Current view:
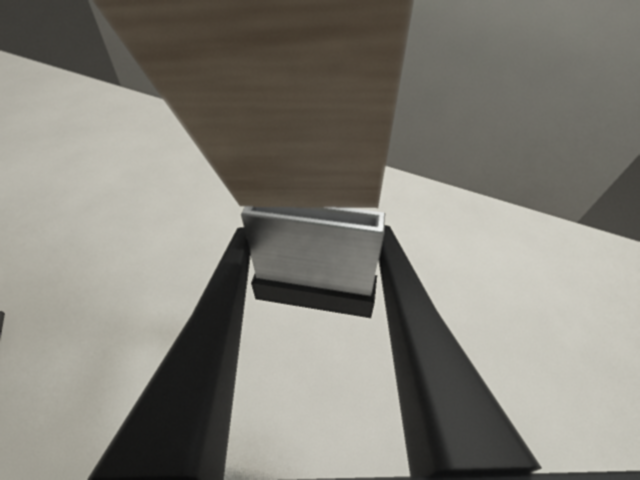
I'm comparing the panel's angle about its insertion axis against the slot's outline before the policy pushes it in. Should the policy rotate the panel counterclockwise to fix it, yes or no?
No.
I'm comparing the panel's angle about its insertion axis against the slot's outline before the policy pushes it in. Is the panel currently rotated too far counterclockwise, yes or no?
Yes.
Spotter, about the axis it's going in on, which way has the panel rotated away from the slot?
Counterclockwise
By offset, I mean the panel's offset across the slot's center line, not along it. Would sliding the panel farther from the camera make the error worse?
No
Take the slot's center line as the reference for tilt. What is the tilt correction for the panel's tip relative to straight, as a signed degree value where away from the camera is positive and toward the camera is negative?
-20.9°
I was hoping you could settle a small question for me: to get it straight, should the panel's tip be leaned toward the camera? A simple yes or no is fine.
Yes
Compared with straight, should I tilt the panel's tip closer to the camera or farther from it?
Closer to the camera.
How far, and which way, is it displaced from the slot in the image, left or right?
1 mm left
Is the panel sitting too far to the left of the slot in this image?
Yes
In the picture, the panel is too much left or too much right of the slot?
Too much left
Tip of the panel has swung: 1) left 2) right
2
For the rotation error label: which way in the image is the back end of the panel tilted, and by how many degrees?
Left, 5.8°
